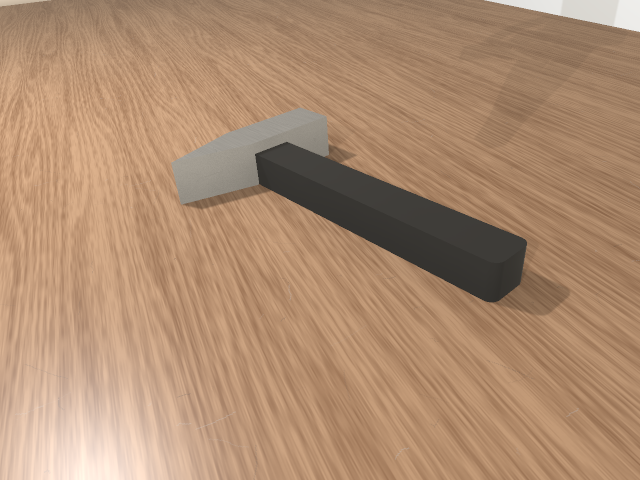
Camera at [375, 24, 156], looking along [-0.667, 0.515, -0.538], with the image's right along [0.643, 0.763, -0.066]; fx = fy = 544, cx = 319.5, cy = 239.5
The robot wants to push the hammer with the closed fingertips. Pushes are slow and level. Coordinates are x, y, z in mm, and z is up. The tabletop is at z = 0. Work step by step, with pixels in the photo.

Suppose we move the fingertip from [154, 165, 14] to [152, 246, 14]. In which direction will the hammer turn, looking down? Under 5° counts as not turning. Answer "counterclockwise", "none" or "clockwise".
Center of mass: [272, 154]
Path: [273, 205] to [376, 158]
Looking along the push, its line passes 55 mm right of the center of mass.
Pushing on the right turns it counterclockwise.
Answer: counterclockwise
